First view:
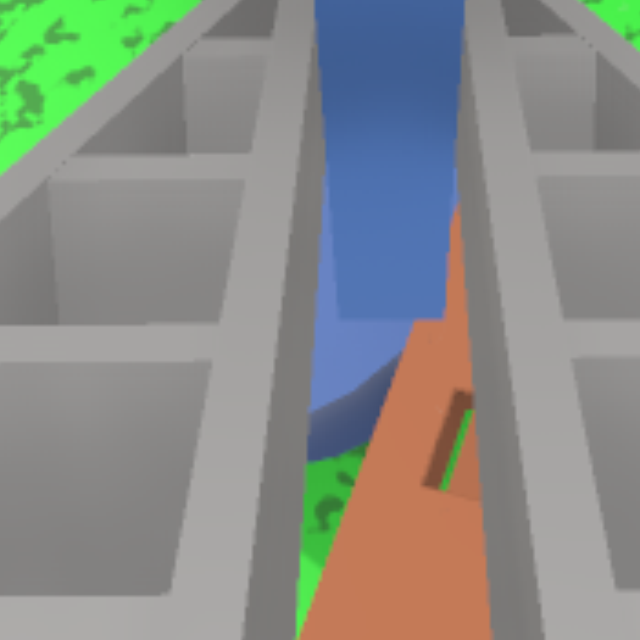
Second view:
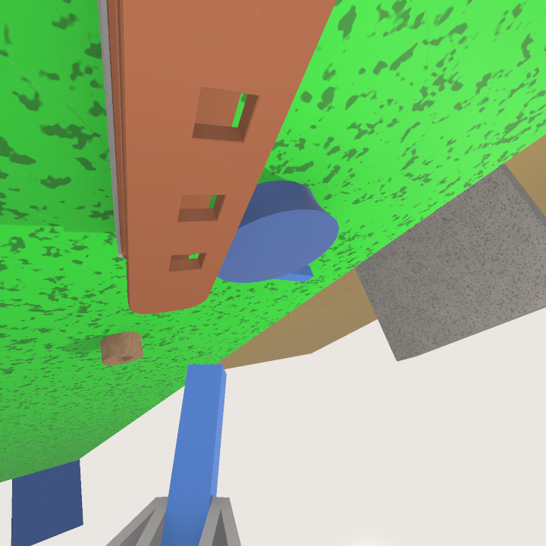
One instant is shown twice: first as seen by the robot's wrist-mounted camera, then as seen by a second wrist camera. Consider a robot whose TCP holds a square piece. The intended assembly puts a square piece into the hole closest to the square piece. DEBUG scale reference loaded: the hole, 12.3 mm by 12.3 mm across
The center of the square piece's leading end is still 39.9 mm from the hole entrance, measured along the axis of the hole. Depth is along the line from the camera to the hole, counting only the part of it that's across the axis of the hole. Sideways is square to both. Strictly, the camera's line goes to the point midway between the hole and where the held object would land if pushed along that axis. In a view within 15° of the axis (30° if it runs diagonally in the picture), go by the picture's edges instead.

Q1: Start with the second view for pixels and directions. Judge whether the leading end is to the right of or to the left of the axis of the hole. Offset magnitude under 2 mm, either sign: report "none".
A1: none

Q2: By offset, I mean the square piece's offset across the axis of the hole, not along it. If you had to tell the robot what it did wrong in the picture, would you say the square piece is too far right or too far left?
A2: I'd say it's too far left.
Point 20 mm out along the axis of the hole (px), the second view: [197, 312]
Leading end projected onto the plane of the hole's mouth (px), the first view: [491, 441]
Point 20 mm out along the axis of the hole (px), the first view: [438, 367]
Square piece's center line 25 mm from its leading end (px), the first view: [390, 161]
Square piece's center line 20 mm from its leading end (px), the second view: [200, 437]
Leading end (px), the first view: [391, 269]
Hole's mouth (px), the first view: [485, 446]

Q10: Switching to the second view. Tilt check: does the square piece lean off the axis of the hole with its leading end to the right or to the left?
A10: Right

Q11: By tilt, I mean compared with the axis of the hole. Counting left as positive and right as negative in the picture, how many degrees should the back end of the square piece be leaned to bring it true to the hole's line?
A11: -18°
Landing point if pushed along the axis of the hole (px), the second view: [185, 264]
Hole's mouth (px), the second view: [186, 263]
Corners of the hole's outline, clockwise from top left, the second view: [171, 255], [205, 253], [200, 269], [168, 272]

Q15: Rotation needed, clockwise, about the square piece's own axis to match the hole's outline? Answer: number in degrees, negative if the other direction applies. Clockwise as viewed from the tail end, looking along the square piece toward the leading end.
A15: 20

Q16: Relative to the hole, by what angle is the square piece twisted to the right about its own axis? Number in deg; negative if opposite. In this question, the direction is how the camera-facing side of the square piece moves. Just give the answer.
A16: -20
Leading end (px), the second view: [208, 369]

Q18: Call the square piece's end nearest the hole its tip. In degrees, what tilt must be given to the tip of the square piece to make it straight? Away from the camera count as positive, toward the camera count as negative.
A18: -7°

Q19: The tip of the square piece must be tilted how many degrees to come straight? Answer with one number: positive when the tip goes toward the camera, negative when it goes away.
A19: +7°

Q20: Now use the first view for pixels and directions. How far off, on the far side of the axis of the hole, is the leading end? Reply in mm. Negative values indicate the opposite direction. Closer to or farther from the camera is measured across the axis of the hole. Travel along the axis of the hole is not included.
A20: 0
